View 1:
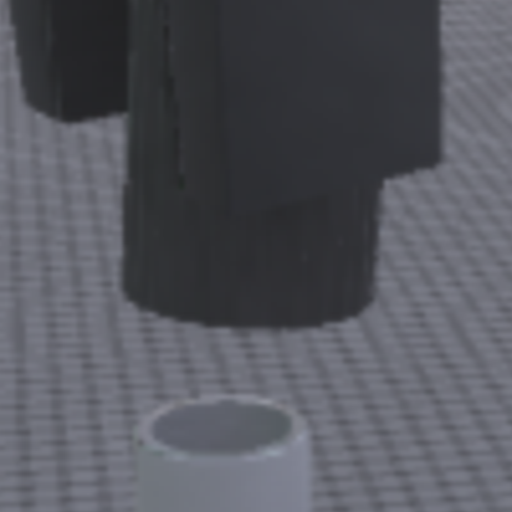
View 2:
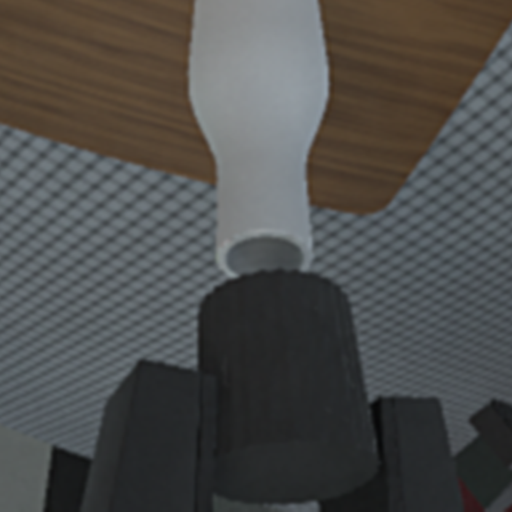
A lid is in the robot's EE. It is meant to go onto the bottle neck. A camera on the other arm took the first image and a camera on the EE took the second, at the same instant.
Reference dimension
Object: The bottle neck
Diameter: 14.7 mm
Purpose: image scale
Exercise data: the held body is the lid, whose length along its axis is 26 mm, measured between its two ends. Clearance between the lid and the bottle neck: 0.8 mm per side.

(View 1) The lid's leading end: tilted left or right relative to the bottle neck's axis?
Left
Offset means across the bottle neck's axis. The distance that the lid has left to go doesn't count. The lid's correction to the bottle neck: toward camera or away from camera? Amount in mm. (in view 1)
Toward camera, 1.2 mm.
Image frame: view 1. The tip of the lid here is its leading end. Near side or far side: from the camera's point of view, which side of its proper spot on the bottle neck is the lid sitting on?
Far side
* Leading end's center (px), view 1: x=249, y=291
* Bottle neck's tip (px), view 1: x=222, y=426
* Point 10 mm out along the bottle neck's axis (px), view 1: x=220, y=316
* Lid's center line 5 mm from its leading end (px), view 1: x=252, y=235
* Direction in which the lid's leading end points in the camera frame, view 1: [-0.10, 0.97, 0.23]
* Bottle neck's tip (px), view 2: x=264, y=259
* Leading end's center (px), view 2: x=274, y=314
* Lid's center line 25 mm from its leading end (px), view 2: x=288, y=471
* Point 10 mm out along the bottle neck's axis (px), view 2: x=266, y=313
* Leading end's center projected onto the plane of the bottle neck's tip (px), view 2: x=271, y=250
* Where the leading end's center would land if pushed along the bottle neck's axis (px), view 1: x=250, y=420
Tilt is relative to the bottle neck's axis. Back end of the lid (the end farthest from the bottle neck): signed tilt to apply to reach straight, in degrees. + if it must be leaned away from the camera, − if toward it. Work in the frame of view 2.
4°
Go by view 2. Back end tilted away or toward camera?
toward
